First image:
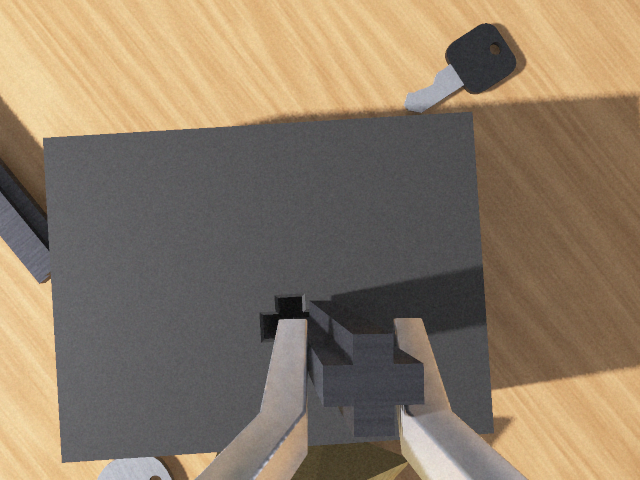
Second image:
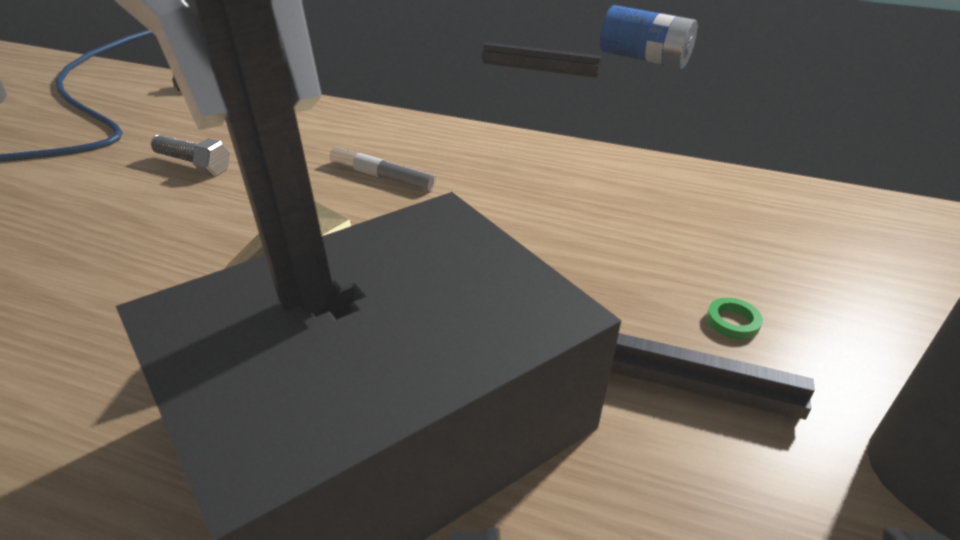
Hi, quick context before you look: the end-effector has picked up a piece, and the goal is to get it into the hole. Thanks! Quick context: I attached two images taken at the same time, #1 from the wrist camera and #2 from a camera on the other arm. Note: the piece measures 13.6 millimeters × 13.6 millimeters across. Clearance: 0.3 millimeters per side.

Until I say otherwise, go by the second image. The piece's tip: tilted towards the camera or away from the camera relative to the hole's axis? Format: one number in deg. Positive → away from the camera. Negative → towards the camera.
2
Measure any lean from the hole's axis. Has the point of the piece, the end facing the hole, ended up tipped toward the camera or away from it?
Away from it
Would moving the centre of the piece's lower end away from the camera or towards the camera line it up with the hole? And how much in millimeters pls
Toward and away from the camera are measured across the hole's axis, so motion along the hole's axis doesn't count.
away, 2 mm
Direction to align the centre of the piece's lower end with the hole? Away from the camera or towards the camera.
away
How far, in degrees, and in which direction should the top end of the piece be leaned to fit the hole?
3° to the right
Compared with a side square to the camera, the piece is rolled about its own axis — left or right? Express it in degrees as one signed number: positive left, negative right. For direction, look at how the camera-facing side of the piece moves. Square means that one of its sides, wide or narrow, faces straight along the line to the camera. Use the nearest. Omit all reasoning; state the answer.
-12
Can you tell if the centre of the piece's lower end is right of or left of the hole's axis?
left
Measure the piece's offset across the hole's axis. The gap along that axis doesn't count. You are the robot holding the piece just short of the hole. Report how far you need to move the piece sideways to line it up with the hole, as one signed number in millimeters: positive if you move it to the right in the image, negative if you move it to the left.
+7 mm
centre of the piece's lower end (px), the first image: (320, 328)
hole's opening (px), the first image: (291, 325)
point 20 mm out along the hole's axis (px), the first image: (290, 335)
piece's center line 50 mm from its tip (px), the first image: (344, 354)
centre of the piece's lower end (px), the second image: (306, 296)
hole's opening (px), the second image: (334, 299)
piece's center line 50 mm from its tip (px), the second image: (262, 125)
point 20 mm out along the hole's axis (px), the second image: (325, 239)
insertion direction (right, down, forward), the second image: [-0.03, 0.79, 0.61]
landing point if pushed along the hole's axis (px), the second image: (308, 307)
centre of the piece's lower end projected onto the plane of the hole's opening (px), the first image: (320, 326)
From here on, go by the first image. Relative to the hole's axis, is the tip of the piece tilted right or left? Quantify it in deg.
left, 3 degrees
